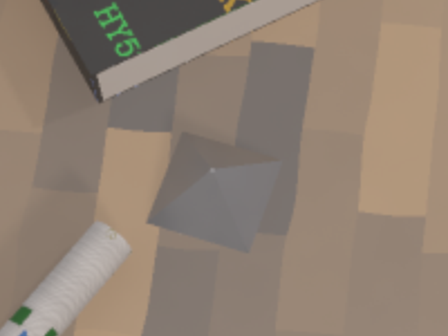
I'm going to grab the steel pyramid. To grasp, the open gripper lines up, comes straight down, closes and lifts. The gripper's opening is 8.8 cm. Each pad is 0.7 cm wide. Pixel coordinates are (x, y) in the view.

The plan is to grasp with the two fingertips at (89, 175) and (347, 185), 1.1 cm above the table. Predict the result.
It slips out of the fingers as they lift.
